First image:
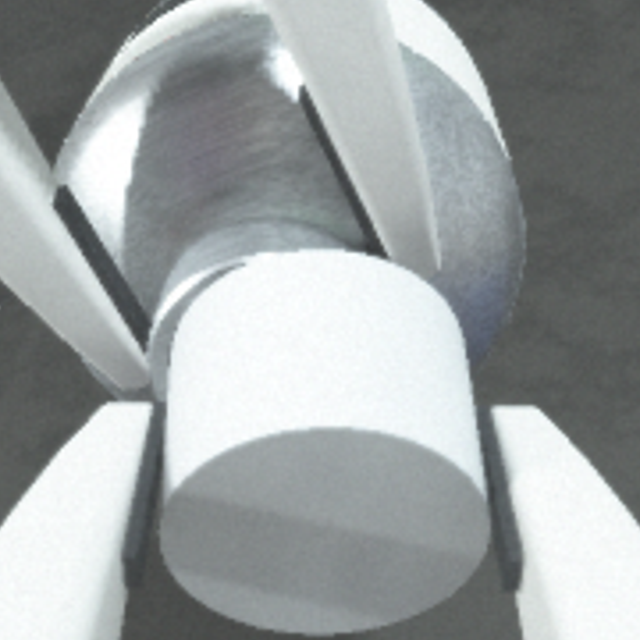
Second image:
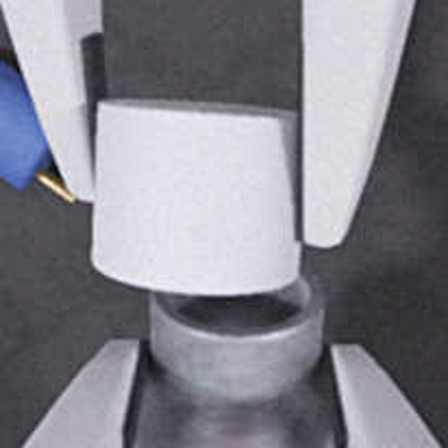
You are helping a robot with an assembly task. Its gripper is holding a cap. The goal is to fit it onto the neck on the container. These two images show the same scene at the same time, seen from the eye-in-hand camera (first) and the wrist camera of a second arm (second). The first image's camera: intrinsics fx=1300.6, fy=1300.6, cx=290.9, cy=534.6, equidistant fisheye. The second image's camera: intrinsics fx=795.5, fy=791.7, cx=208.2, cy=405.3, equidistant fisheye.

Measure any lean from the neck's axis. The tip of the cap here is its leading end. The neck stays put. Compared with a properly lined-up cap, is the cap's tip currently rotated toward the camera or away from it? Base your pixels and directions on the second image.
The tip is rotated 15.3° toward the camera.
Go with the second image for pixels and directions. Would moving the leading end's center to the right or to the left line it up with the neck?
Right
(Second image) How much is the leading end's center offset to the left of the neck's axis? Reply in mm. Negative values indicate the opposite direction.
+7.7
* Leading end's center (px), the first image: [318, 362]
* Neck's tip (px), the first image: [269, 370]
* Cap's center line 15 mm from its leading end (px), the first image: [321, 452]
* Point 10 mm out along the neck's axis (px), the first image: [264, 409]
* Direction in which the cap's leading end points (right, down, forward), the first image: [-0.01, -0.78, 0.62]
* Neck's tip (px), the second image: [237, 288]
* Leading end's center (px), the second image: [195, 264]
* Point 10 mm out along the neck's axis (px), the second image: [239, 241]
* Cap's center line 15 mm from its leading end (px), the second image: [201, 182]
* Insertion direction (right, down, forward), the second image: [-0.01, 0.76, 0.64]
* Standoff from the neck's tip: 5.8 mm
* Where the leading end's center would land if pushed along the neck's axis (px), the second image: [195, 292]
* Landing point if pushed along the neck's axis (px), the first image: [319, 341]
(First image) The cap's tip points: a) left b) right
a
